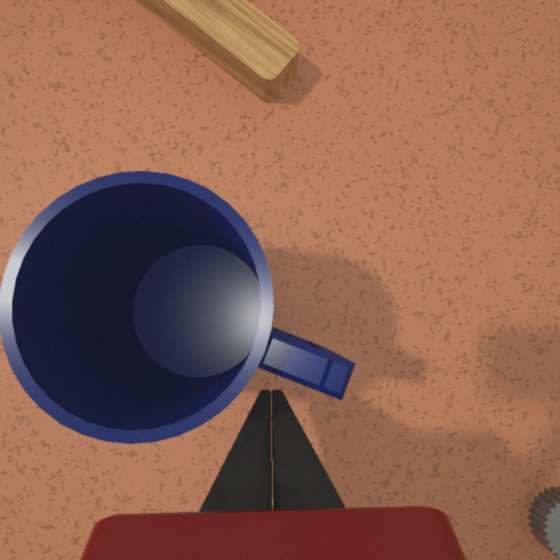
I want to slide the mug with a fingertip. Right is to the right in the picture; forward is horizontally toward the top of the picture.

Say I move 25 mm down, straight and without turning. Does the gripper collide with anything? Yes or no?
No
